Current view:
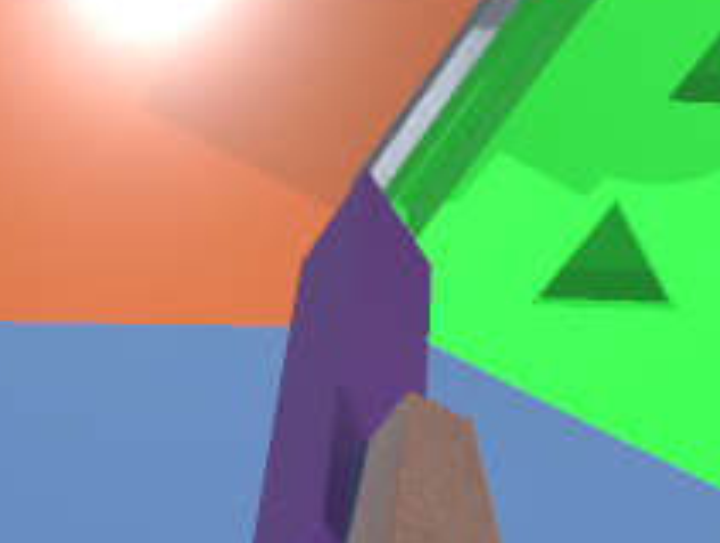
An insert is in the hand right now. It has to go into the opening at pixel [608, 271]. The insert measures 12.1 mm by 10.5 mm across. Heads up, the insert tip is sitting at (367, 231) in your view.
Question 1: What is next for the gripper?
Shift the insert 22.7 mm right and 9.1 mm farther from the camera. Then slide it straight in.
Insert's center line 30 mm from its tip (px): (341, 450)
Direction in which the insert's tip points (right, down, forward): [0.00, -0.51, 0.86]
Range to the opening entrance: 14.7 cm
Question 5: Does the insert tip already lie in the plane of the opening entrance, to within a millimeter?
No
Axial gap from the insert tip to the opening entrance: 6.4 mm
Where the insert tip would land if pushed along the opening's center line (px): (371, 194)
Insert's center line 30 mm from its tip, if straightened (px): (341, 450)
